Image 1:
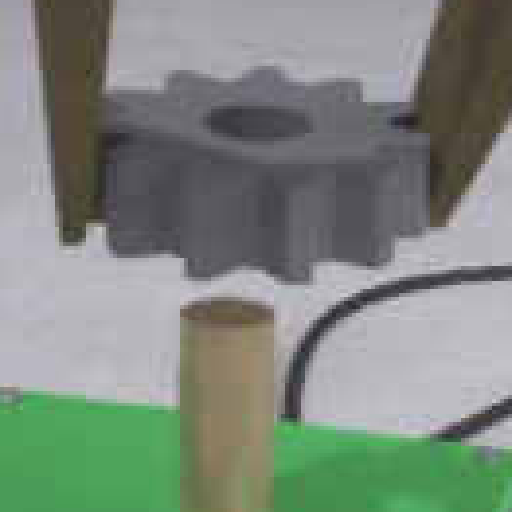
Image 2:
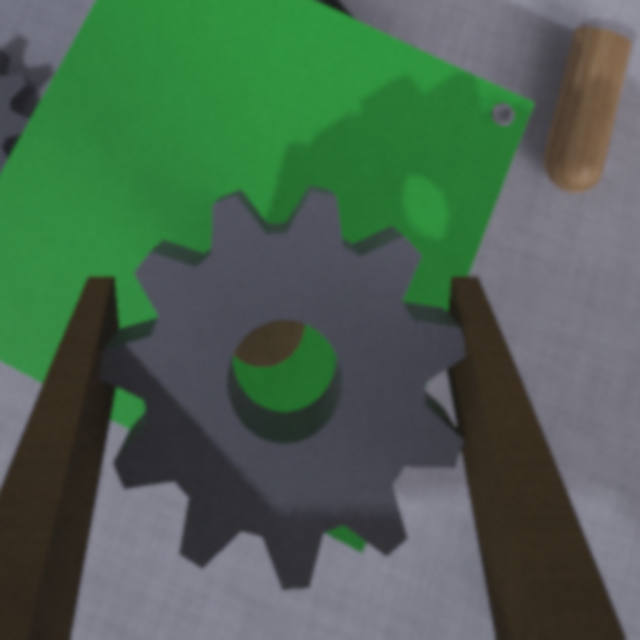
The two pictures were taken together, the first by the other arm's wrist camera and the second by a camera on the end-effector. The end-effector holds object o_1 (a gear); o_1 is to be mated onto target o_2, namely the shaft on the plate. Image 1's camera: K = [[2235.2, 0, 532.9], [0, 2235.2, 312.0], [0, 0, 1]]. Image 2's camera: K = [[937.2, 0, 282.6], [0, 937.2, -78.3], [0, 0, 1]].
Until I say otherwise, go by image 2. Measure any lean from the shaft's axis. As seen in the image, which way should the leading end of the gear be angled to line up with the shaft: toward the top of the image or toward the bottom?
bottom
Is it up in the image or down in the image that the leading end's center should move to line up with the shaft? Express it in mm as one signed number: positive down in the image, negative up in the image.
-3.2
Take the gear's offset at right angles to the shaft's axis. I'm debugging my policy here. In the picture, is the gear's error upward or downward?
Downward
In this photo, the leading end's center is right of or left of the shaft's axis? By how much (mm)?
3.1 mm right
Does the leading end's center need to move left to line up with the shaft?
yes
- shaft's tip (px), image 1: [228, 313]
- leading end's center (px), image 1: [256, 216]
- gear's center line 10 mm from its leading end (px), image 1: [258, 149]
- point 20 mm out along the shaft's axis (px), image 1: [231, 178]
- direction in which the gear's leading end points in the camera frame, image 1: [-0.07, 0.91, 0.42]
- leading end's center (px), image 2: [284, 355]
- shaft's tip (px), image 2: [262, 320]
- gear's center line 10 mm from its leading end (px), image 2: [284, 373]
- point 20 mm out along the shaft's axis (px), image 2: [263, 334]
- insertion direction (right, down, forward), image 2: [-0.03, 0.31, 0.95]
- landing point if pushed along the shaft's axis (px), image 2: [281, 342]
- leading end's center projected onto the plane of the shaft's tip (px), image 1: [253, 319]
